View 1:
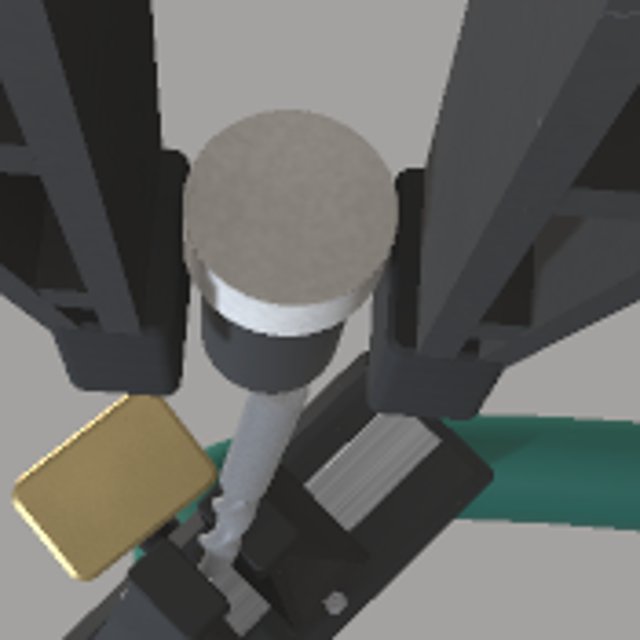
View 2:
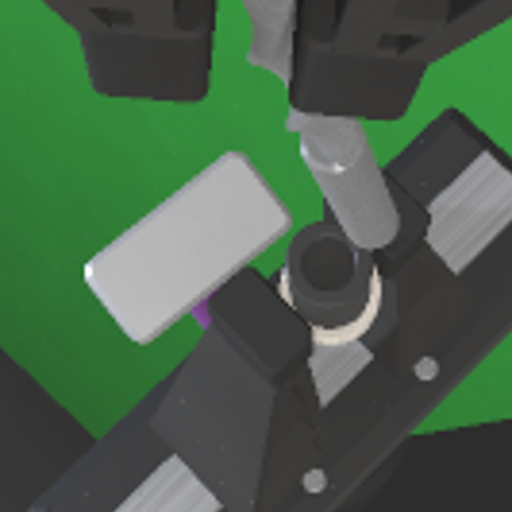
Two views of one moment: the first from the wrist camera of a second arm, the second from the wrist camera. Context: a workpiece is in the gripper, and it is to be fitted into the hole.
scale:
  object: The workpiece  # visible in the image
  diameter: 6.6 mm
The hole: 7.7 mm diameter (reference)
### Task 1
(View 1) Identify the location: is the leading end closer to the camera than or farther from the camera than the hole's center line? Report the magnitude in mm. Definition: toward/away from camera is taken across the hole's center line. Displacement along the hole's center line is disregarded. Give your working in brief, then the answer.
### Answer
View 1: leading end at [282, 383], hole at [269, 329]
View 2: leading end at [372, 224], hole at [329, 262]
Let g be the gap along the axis, d the offset away from view 1's camera, and s the offset to the right in view 1
s ≈ 2.3 mm
In view 1 it looks 5.7 mm out along the axis: 0.37 g - 0.93 d + 0.03 s = 5.7
In view 2 it looks 5.4 mm across the axis (right is positive): 0.76 d + 0.65 s = 5.4
Solving: g = 28.1 mm, d = 5.1 mm
Final answer: 5.1 mm farther
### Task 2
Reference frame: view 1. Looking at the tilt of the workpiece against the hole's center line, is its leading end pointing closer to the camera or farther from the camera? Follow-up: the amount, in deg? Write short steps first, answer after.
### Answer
Leading end at [282, 383]
50 mm back along its center line: [226, 525]
If it were straight, that would be at [258, 489]
The difference has a component of 42.5 px closer to the camera
At about 6.41 px/mm, that's 42.5 / 6.41 = 6.6 mm
Its rear end leans asin(6.6 / 50) = 8° that way, so its leading end points farther from the camera
Final answer: 8° farther
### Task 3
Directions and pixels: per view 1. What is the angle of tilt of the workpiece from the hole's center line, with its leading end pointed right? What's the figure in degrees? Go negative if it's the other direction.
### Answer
4
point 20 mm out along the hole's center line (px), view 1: [258, 398]
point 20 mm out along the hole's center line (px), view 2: [327, 228]
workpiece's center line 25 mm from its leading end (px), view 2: [341, 159]
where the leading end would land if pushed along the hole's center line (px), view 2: [367, 272]
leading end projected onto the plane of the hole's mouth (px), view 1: [304, 283]
